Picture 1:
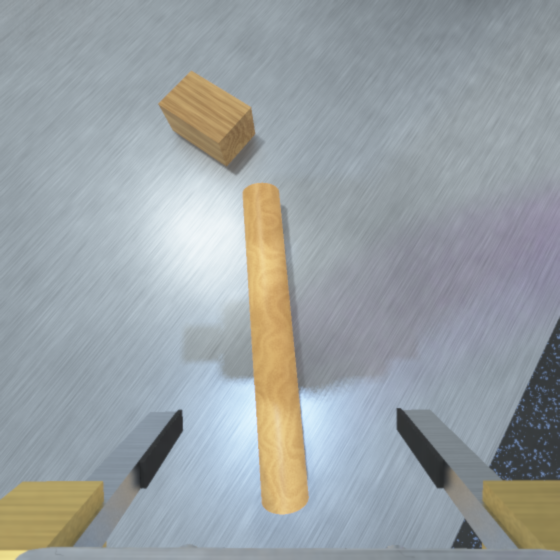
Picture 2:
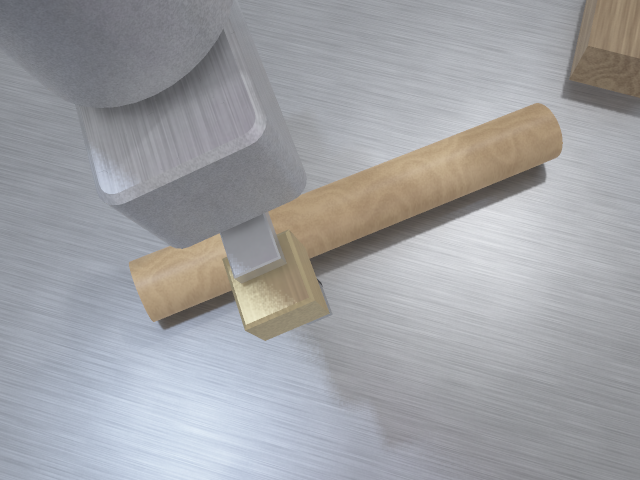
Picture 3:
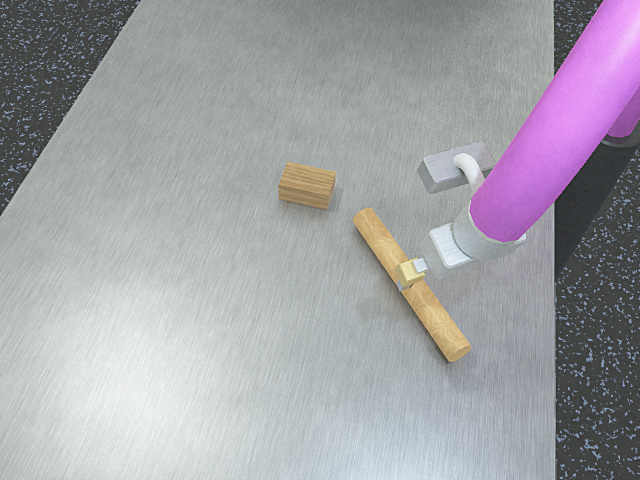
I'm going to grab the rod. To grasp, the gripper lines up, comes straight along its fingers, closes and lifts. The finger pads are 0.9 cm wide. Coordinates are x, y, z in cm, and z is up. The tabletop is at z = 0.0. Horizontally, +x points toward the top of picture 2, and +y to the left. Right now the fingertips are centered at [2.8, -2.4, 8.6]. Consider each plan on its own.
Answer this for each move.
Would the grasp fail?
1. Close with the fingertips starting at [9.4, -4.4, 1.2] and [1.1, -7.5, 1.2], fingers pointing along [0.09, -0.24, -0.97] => No.
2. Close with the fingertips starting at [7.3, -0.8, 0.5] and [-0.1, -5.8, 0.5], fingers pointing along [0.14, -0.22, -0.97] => No.
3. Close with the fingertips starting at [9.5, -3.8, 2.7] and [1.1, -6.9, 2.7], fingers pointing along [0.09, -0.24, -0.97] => Yes.
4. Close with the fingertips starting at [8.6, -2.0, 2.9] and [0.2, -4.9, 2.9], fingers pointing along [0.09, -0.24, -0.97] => Yes.
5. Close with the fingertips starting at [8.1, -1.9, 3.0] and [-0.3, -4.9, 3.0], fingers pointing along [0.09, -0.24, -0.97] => Yes.
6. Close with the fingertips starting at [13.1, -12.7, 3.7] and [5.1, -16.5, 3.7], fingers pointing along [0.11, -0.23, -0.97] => Yes.
